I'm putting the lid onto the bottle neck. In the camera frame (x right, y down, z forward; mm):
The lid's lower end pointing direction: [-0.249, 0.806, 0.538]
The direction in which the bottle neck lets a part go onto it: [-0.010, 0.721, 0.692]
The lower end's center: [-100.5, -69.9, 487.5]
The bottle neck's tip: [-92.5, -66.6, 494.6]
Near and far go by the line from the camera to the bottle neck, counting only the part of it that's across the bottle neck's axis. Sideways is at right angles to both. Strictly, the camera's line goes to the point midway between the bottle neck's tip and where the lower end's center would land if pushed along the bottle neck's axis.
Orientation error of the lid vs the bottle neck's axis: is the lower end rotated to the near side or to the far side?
Near side
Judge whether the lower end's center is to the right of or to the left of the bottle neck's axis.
Left
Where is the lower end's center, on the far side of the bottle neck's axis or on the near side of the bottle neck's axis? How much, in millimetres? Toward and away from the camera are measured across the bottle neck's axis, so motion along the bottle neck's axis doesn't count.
1 mm to the near side
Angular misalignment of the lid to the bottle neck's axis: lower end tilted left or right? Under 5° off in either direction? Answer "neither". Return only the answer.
Left
